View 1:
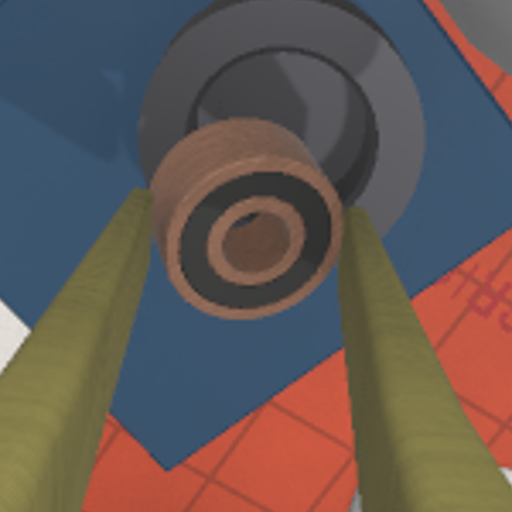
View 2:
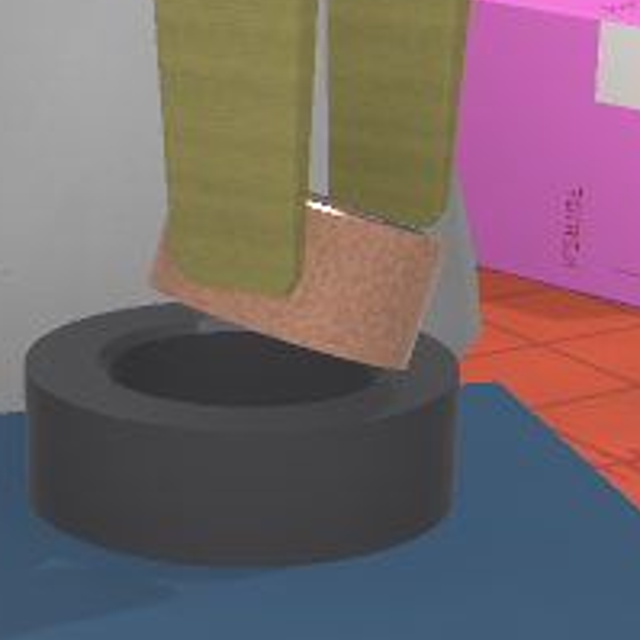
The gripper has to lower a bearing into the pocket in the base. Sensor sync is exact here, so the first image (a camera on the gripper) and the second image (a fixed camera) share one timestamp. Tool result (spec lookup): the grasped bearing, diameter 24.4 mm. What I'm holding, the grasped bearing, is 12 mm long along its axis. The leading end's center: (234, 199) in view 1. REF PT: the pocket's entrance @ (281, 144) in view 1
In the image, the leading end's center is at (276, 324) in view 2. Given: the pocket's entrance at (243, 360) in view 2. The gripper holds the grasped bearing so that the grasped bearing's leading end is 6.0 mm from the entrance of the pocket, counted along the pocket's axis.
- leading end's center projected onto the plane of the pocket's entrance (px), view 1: (235, 186)
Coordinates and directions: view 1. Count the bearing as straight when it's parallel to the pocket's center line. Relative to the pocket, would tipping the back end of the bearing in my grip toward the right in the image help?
No
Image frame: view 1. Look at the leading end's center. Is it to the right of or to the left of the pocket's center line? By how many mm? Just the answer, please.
6 mm left
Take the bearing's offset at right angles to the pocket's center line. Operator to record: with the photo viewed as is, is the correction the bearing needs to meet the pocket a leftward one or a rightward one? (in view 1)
Rightward
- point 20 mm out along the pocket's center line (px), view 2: (245, 146)
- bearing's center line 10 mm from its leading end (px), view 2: (311, 215)
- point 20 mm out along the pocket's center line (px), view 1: (281, 187)
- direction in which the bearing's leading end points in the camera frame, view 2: [-0.31, 0.93, 0.19]
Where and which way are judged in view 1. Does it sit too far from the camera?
Yes.
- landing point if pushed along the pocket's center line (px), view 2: (275, 389)
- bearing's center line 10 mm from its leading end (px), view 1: (253, 236)
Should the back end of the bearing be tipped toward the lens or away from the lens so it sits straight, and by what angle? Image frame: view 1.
Toward the lens, 10°
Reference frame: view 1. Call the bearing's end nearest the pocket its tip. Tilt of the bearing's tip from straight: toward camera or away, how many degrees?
Toward, 10°
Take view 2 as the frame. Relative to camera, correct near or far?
Far
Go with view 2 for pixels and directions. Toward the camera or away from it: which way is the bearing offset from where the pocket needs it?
Toward
